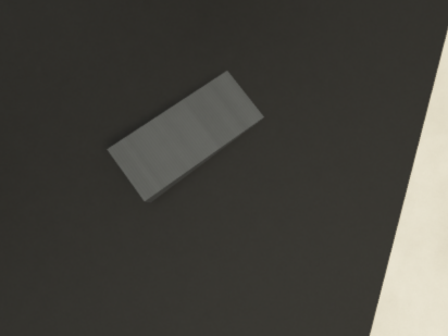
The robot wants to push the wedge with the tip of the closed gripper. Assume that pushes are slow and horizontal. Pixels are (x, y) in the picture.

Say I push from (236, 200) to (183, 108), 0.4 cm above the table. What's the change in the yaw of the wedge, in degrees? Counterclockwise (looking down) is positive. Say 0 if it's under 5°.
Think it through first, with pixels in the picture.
In the picture, it goes mostly up.
The center of mass is at (174, 144).
The push's line passes right of the center of mass.
Pushing up, right of the center of mass, turns it counterclockwise.
Answer: 48
